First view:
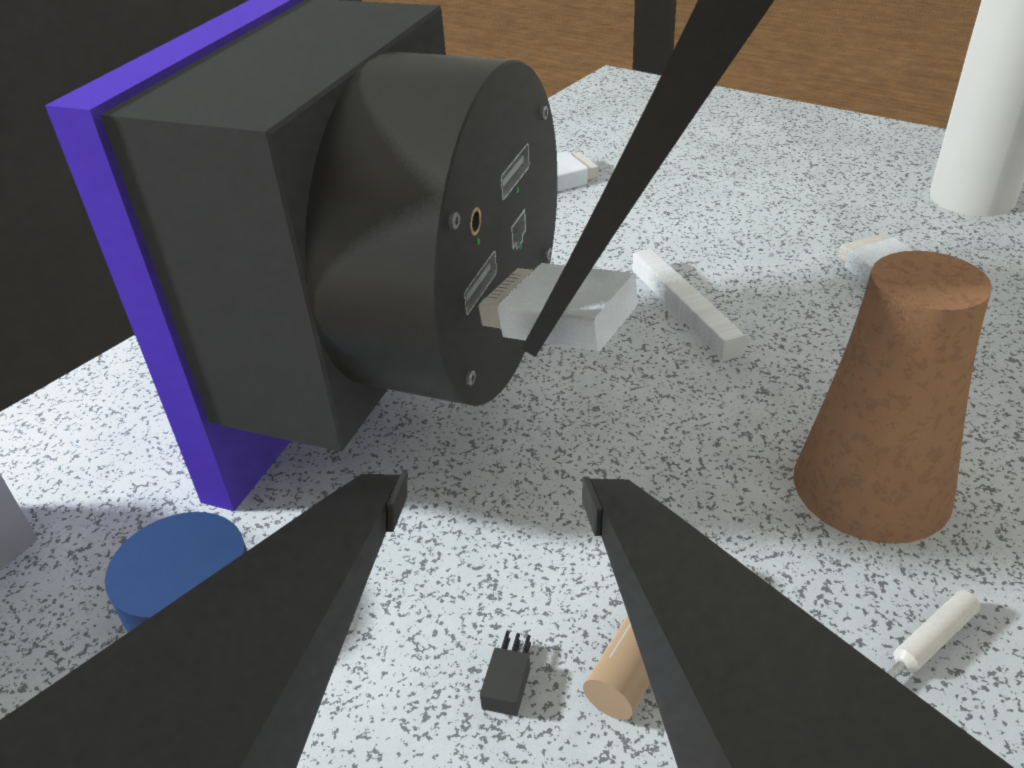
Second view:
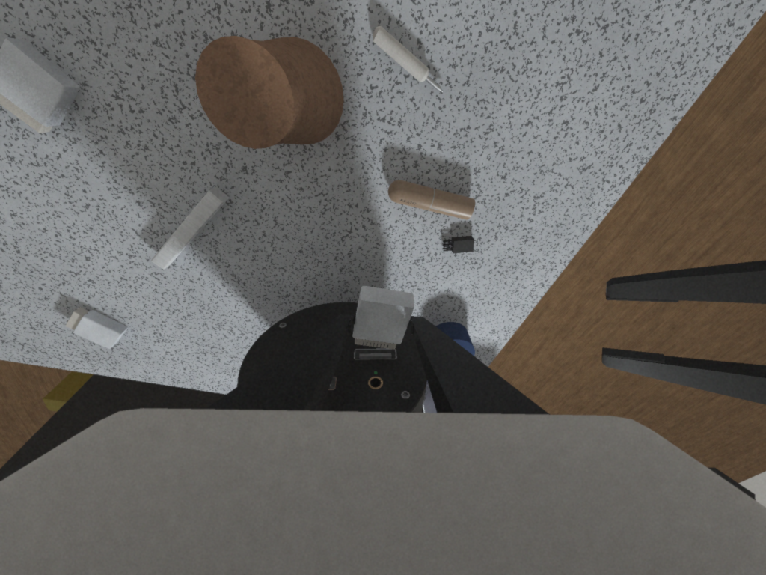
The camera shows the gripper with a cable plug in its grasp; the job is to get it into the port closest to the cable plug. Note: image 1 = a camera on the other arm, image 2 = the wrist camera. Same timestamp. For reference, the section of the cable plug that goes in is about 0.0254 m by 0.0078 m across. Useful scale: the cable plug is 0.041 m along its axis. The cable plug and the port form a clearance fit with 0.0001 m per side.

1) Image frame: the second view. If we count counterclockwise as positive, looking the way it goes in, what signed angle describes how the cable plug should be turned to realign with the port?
2°
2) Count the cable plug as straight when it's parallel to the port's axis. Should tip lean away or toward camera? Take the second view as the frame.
toward
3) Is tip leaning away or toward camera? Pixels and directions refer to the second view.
away
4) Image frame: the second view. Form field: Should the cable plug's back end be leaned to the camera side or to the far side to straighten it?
The back end should be leaned 8° to the far side.
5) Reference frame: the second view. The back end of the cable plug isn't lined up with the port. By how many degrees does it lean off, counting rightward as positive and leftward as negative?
+9°
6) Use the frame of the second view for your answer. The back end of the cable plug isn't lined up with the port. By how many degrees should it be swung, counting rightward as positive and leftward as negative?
-9°
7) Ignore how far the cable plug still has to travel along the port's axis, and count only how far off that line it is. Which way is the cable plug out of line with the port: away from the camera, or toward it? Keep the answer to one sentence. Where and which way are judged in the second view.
It is out of line away from the camera.
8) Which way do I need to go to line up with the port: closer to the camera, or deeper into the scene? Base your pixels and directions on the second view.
Closer to the camera.
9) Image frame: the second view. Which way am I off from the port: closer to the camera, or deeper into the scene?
Deeper into the scene.
